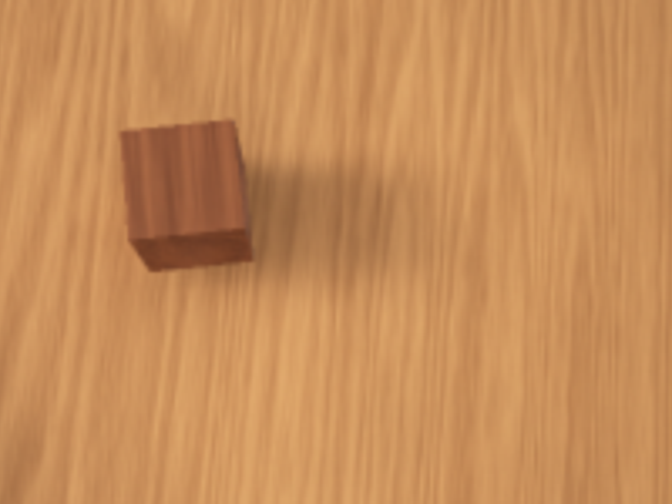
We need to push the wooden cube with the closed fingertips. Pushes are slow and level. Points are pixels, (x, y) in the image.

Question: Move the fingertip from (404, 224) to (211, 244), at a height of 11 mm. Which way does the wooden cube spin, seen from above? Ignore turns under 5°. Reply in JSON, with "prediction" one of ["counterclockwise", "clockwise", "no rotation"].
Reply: {"prediction": "clockwise"}
